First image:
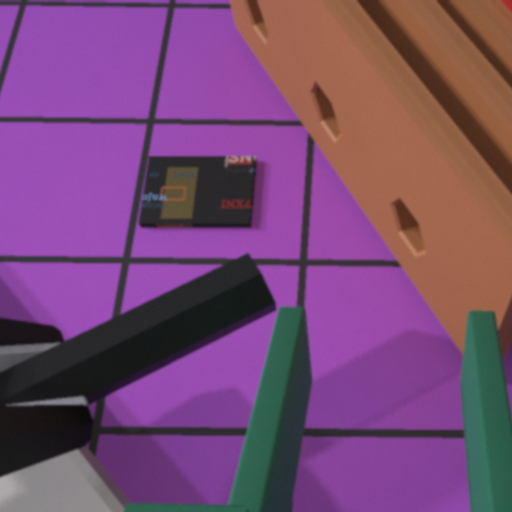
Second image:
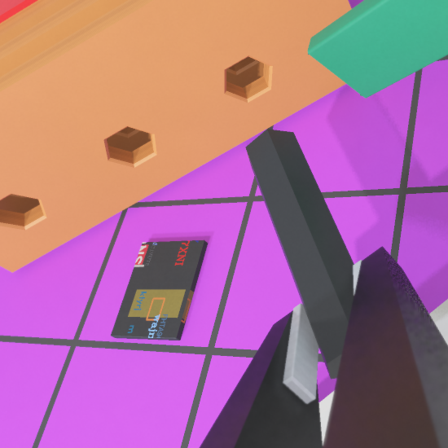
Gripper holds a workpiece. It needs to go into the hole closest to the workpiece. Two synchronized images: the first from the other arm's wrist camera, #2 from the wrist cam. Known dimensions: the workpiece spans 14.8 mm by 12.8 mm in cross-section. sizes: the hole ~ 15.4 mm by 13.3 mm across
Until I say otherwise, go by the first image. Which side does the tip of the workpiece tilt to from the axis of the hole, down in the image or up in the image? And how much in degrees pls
0.1 degrees down
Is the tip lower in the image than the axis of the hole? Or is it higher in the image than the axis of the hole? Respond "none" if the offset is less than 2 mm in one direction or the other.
Higher
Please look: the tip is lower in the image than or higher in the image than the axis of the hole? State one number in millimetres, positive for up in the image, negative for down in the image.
4
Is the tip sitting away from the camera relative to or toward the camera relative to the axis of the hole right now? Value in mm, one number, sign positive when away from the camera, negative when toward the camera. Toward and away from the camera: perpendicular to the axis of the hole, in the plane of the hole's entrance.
-6
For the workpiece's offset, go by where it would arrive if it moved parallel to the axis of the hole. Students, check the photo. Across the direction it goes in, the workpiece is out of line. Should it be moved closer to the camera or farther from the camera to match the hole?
Farther
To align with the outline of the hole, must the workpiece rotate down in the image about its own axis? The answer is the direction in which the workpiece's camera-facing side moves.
Yes
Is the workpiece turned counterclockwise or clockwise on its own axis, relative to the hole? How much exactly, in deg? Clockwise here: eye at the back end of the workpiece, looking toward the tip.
13.7 degrees counterclockwise
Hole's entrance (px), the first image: (407, 228)
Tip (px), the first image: (262, 282)
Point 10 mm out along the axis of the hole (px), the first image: (373, 245)
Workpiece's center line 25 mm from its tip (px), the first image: (160, 332)
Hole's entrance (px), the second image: (248, 79)
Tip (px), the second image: (272, 149)
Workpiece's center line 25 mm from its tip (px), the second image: (301, 220)
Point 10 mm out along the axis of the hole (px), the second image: (256, 99)
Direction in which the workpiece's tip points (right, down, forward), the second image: [-0.34, -0.74, 0.58]
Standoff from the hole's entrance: 39 mm
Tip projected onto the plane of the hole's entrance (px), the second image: (236, 63)
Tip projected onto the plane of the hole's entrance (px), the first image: (408, 210)
